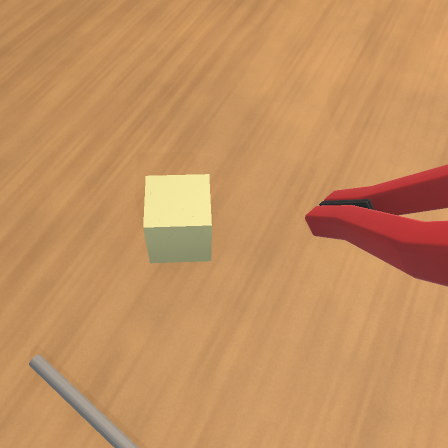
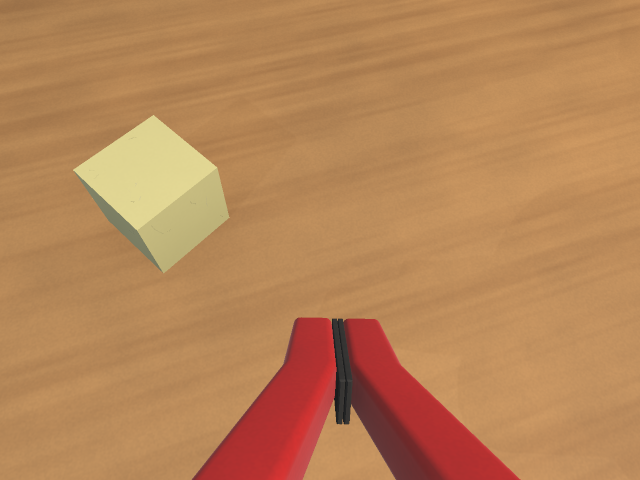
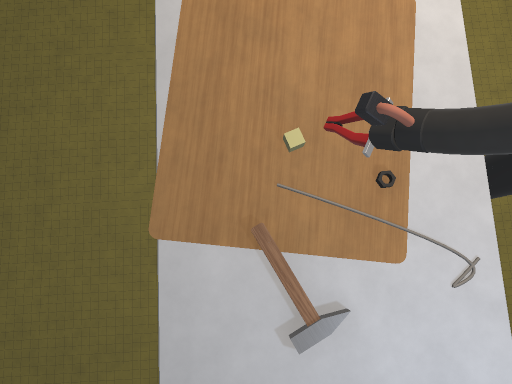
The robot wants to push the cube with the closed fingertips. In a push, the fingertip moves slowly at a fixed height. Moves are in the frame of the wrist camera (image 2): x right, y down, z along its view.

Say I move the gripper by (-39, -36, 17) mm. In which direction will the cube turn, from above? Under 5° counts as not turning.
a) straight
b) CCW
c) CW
b

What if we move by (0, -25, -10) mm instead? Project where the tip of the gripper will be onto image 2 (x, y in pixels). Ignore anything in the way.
(337, 241)
